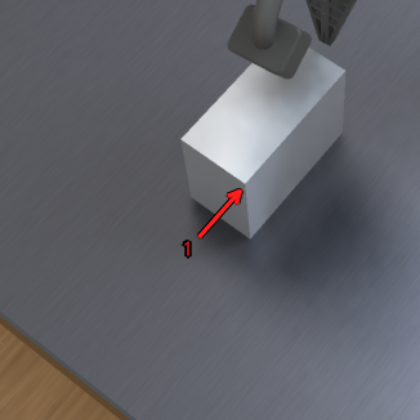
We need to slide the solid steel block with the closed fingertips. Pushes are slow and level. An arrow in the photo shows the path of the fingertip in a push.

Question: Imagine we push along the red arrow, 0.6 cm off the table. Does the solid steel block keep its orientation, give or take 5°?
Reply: Yes
